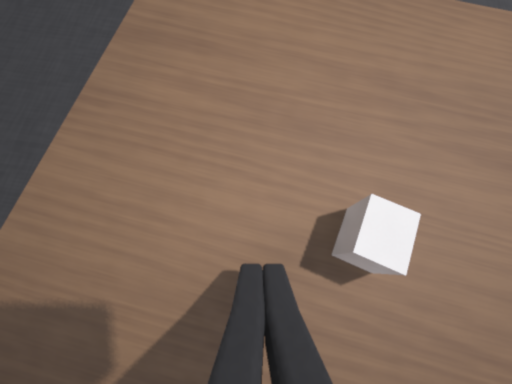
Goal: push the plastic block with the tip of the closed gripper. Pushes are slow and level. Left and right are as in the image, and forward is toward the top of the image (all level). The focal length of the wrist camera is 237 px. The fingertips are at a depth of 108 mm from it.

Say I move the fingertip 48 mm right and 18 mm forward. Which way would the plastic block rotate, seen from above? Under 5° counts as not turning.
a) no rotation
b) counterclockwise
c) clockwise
b

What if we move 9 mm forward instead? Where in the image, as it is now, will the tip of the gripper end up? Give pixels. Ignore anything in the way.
(261, 261)
